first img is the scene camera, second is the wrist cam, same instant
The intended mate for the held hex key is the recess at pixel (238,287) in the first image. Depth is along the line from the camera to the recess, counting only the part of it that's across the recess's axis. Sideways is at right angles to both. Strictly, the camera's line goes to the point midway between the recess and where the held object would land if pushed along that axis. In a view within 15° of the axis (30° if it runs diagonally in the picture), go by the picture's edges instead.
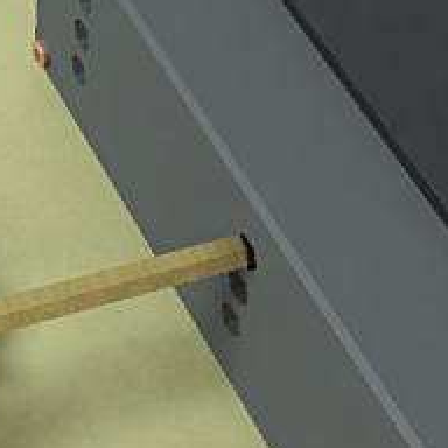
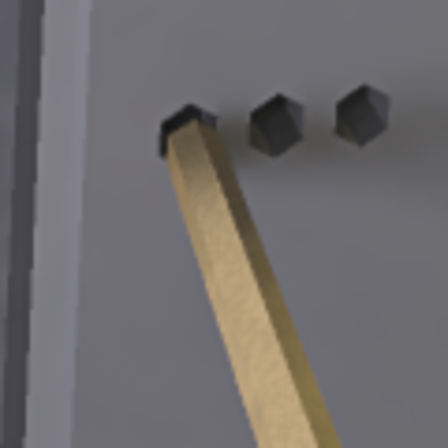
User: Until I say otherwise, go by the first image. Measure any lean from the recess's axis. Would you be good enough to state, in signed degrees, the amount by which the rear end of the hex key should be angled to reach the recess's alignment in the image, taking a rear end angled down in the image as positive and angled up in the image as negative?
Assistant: +4°
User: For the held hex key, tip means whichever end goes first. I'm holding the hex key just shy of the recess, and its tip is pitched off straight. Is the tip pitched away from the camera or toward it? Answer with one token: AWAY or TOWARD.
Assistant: TOWARD
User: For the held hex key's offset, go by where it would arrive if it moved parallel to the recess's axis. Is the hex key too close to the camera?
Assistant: Yes.
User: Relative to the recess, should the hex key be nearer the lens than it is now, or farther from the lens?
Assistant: Farther
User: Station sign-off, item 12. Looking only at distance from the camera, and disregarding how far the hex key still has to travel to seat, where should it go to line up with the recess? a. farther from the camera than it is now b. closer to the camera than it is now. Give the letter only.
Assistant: a
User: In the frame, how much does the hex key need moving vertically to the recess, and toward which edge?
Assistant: 5 mm, toward the bottom edge
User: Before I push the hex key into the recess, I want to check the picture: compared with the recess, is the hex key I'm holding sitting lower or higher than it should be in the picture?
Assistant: higher
